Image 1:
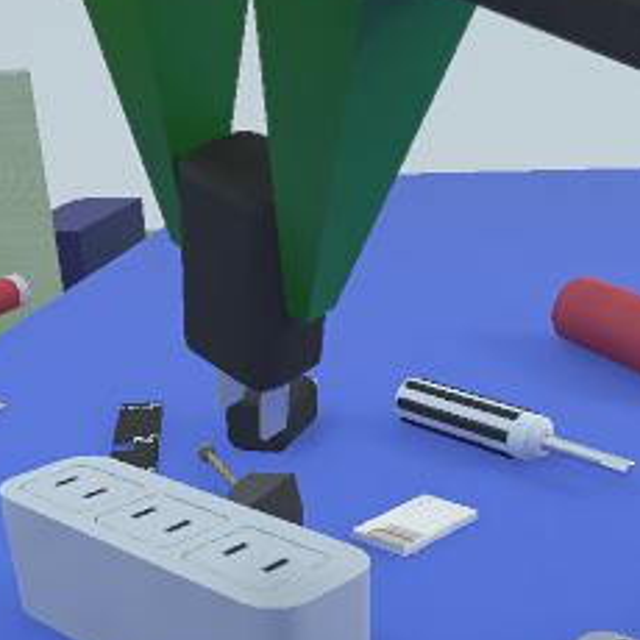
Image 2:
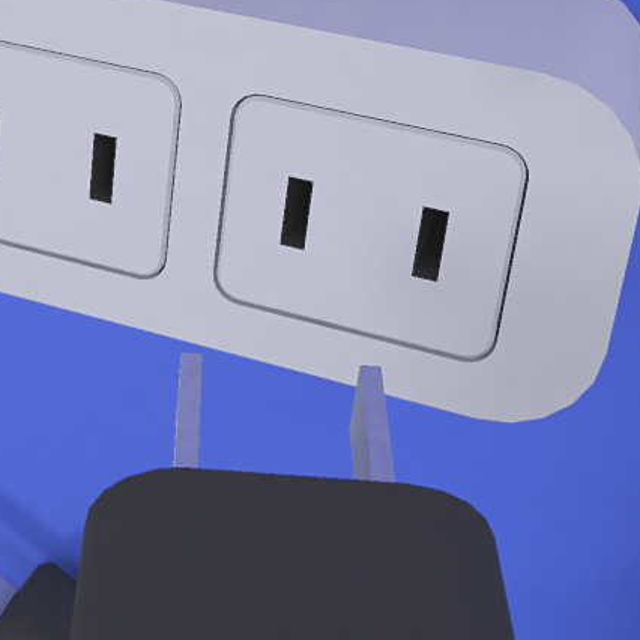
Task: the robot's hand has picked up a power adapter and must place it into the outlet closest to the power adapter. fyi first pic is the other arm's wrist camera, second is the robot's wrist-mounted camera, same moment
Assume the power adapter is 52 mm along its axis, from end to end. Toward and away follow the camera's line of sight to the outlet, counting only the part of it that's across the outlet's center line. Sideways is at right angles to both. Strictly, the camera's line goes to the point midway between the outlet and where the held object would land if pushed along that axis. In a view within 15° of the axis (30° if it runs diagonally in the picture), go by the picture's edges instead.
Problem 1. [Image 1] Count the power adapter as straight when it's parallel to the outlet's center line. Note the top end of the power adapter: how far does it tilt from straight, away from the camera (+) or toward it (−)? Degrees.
-20.5°

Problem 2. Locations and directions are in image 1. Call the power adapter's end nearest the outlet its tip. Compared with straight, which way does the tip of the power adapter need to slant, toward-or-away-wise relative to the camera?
Toward the camera

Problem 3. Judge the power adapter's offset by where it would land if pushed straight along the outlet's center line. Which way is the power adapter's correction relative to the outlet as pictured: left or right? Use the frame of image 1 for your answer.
Left

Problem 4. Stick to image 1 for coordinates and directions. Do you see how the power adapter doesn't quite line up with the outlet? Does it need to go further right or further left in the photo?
It needs to go further left.

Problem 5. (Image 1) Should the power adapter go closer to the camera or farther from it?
Closer

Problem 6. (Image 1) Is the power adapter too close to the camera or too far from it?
Too far

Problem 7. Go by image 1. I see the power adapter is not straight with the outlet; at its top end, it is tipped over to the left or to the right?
It is tipped to the right.

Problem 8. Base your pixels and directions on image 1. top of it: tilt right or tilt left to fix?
left

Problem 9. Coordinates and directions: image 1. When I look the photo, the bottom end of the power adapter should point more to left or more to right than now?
right
